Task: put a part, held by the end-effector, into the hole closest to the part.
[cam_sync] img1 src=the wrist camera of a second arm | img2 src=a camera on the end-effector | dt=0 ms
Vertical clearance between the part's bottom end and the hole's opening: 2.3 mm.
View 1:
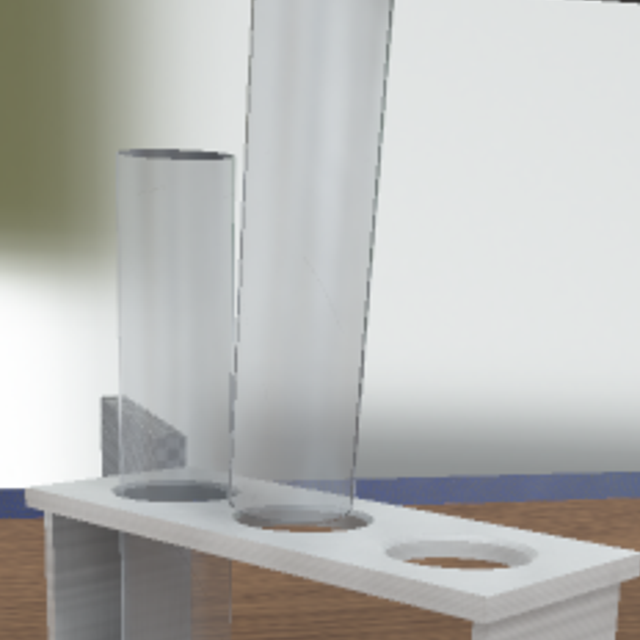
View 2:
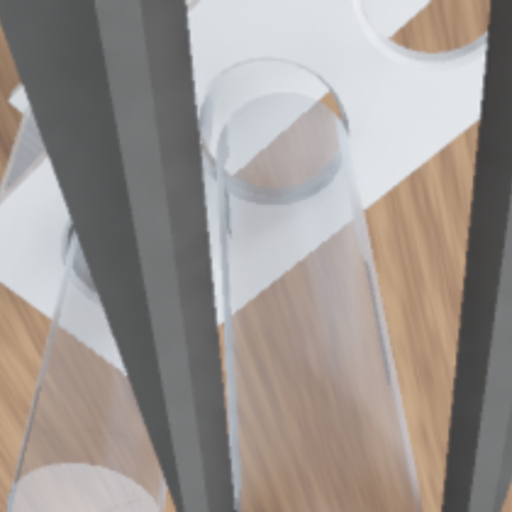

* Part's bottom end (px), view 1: (290, 508)
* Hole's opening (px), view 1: (302, 517)
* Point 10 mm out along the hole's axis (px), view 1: (304, 468)
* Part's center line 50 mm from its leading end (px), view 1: (306, 248)
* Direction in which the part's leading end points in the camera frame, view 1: [-0.07, 0.94, 0.33]
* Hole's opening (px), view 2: (271, 135)
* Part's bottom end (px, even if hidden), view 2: (283, 155)
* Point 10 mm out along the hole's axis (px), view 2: (269, 165)
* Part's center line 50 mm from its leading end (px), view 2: (303, 318)
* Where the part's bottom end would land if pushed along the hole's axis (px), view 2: (283, 149)
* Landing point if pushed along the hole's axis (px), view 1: (289, 519)

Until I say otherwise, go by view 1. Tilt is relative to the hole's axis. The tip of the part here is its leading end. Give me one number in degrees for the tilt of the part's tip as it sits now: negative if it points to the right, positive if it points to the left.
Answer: +2.4°

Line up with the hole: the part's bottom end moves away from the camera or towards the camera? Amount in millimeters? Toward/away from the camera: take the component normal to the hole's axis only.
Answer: Away, 2.4 mm

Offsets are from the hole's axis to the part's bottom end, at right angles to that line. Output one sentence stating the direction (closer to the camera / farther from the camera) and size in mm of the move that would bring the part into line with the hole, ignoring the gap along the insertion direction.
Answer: Move it 2.4 mm farther from the camera.

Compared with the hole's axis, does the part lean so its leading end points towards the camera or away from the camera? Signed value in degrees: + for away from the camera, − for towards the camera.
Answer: 5.2

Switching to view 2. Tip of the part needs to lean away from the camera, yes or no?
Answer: No
